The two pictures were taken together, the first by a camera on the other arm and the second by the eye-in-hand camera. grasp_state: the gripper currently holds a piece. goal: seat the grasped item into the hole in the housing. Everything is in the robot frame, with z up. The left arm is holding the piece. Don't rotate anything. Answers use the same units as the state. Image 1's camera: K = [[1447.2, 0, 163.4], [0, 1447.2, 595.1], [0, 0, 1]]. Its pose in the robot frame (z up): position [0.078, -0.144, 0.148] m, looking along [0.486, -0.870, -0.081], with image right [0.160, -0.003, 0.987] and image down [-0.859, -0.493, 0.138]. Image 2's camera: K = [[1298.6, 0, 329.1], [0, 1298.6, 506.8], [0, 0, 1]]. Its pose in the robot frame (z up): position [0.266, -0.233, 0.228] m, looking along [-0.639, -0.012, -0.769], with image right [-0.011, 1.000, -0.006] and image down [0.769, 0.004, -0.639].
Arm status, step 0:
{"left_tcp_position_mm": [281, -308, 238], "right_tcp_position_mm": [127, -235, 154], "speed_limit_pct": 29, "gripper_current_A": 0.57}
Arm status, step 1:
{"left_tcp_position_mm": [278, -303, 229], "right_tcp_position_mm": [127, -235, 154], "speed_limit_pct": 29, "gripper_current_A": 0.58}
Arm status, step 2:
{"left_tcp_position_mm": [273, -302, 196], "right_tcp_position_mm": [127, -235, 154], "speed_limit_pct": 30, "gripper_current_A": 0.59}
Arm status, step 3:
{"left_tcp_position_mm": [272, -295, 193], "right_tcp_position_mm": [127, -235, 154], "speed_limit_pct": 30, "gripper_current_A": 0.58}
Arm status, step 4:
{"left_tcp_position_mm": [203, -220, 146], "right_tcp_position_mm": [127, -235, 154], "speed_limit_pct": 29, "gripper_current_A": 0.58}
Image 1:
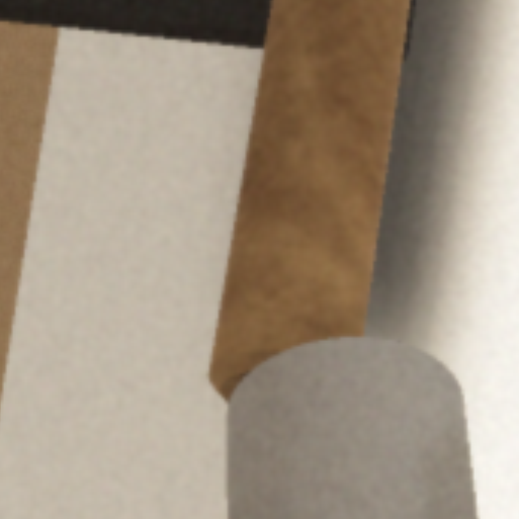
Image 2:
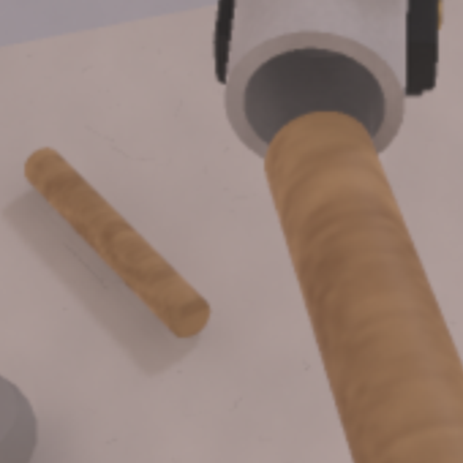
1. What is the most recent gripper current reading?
0.58 A
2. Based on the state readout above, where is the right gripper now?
[127, -235, 154]
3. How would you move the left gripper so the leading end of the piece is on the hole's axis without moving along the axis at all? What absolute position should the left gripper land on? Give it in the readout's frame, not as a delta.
[204, -220, 151]
